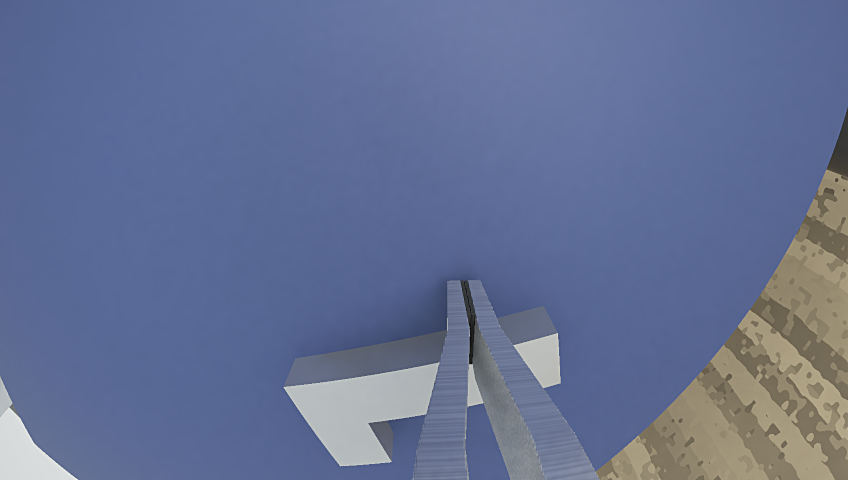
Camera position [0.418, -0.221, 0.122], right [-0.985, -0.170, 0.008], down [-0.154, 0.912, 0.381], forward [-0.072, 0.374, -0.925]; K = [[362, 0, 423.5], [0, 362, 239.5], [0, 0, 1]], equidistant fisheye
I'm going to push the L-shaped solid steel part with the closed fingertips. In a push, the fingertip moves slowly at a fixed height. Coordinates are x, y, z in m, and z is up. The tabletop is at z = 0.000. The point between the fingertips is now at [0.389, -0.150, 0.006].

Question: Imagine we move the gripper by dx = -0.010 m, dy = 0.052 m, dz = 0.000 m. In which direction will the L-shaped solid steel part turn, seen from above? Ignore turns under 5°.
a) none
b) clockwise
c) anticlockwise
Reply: b

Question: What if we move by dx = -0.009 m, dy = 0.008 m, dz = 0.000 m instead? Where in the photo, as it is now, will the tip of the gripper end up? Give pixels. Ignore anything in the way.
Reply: [481, 324]

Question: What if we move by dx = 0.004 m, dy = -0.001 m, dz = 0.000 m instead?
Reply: [453, 300]
